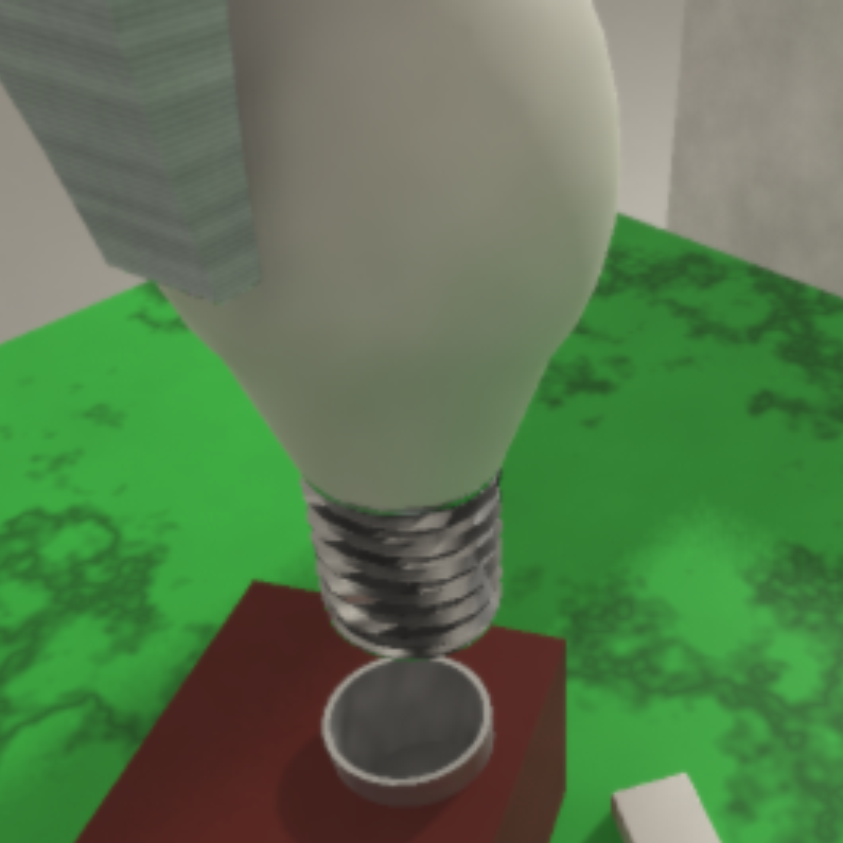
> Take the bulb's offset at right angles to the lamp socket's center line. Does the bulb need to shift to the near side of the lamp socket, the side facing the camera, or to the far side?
far

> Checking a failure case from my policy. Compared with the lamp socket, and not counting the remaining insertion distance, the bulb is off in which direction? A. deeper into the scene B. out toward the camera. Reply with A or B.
B

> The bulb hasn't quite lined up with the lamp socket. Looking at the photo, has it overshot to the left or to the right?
It has overshot to the right.

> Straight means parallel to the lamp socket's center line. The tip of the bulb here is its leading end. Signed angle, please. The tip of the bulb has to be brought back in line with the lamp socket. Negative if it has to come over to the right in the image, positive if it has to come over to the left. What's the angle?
-5°

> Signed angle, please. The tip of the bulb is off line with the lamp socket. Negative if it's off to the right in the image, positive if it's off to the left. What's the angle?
5°

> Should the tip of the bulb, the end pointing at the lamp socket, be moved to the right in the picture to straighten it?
Yes
